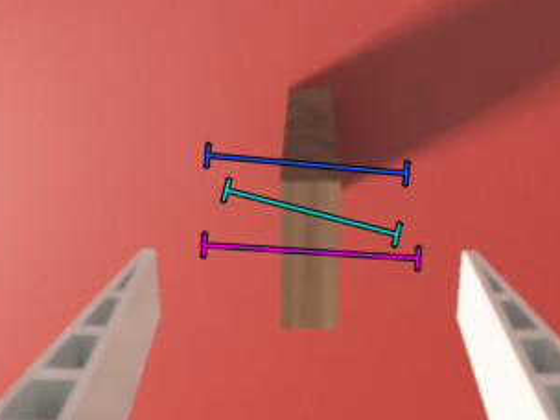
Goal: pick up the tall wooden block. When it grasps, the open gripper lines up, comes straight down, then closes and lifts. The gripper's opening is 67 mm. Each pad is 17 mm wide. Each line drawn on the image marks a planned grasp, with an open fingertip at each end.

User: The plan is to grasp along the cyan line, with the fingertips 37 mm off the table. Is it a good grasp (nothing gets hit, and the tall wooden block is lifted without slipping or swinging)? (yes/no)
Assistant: yes
